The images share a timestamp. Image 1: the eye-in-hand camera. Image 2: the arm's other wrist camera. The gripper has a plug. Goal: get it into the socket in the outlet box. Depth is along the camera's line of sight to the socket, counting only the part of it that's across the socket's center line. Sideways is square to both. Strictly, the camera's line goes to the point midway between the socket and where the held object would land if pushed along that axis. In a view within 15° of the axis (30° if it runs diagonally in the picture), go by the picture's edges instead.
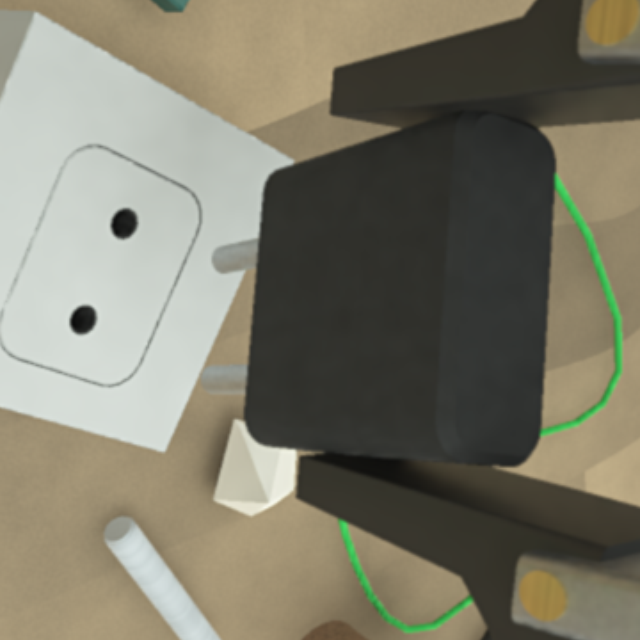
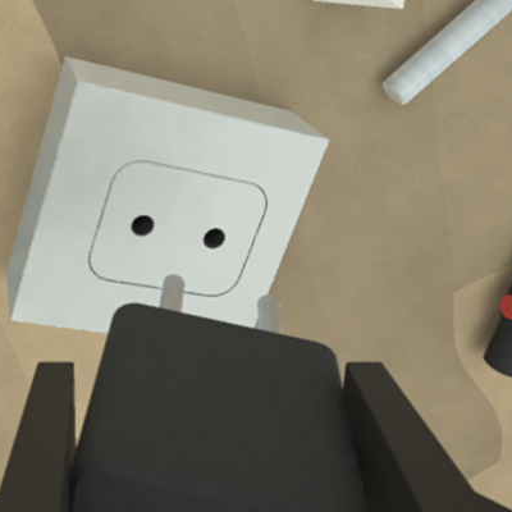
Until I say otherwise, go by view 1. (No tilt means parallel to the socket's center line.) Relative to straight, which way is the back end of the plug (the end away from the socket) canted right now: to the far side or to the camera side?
Camera side
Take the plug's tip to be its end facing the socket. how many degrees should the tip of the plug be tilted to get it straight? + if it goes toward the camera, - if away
+9°
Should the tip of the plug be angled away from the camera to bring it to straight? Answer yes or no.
no
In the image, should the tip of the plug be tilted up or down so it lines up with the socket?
up
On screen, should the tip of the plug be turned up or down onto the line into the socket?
up
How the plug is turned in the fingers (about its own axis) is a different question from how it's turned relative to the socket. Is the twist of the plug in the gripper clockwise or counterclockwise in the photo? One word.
clockwise
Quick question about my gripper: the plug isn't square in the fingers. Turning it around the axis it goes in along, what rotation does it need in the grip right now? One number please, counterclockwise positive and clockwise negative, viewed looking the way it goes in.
8°
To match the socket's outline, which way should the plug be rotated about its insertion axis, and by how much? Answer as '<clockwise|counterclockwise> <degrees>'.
clockwise 9
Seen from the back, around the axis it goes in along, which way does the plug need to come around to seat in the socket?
Clockwise
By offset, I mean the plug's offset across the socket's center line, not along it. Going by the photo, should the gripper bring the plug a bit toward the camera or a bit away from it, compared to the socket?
A bit toward the camera, 2.8 mm.
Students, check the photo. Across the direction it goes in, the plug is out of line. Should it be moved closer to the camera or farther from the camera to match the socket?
Closer
